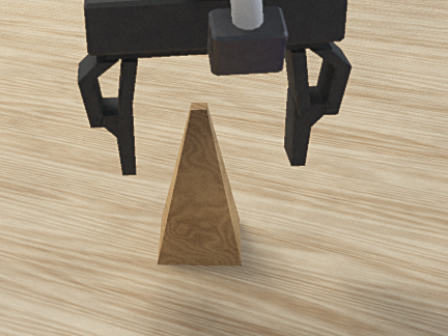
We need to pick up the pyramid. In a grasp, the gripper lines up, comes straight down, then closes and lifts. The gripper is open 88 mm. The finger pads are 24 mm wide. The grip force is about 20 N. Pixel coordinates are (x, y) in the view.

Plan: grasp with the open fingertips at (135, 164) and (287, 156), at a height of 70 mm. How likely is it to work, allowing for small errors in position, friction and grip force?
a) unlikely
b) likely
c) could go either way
c
